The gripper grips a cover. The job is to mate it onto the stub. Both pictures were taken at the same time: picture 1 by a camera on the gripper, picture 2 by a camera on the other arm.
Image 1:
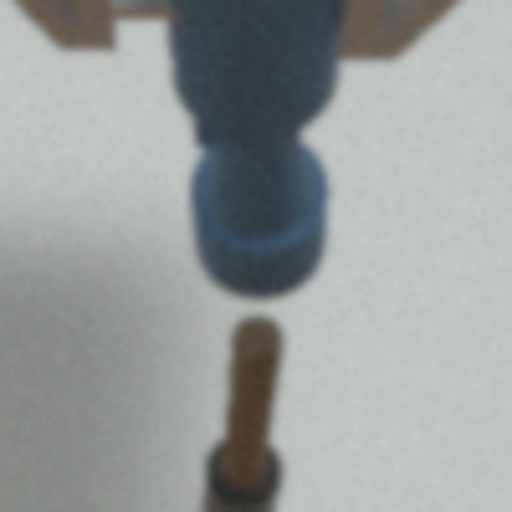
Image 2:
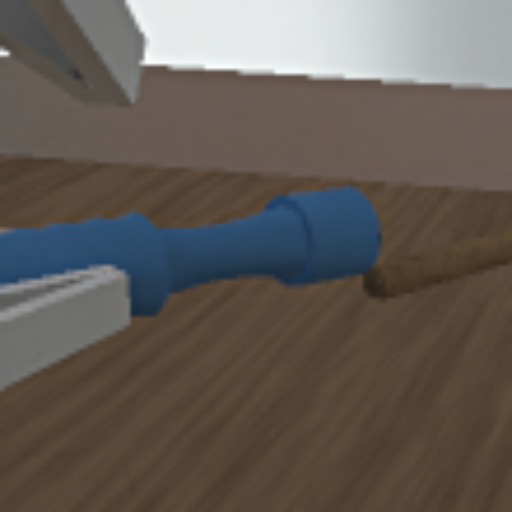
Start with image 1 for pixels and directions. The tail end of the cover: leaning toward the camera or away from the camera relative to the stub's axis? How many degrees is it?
3 deg away
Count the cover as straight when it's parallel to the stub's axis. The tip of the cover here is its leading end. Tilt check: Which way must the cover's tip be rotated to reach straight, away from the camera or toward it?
The tip must be rotated 3° away from the camera.
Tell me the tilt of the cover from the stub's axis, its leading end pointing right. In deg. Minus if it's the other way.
3
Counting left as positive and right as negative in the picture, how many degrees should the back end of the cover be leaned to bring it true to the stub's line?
-3°
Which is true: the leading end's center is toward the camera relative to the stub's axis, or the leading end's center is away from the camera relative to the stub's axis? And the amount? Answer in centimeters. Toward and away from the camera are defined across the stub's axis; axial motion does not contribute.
0.88 cm away
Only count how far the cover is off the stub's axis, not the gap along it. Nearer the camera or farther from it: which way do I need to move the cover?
Nearer the camera.
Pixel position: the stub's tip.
x=258, y=336
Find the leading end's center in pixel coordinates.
x=260, y=240
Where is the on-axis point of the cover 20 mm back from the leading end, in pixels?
x=257, y=145
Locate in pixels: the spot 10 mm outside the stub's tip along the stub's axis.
x=261, y=302
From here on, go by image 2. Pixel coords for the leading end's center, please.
x=354, y=230
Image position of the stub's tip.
x=370, y=285
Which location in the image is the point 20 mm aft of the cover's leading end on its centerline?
x=232, y=250
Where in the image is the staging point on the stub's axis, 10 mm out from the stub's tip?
x=315, y=300
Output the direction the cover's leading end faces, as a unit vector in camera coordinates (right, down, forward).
[0.68, -0.14, 0.72]
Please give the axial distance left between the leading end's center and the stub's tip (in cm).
0.28
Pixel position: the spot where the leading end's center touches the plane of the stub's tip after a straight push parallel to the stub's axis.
x=369, y=227
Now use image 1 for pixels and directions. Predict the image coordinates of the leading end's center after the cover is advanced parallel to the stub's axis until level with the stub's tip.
x=259, y=251
